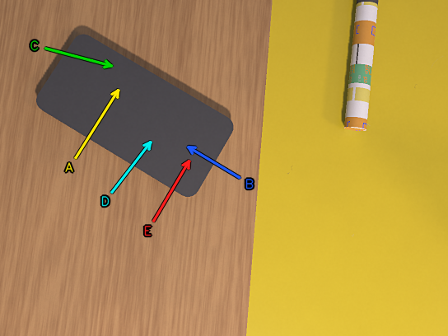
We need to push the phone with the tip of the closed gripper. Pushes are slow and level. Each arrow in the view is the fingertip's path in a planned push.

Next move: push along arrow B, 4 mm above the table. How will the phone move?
It slides along with almost no turn.

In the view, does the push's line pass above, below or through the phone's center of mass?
Through it

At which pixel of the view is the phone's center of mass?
(134, 114)

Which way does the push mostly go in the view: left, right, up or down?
left

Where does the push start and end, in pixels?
From (239, 177) to (188, 147)
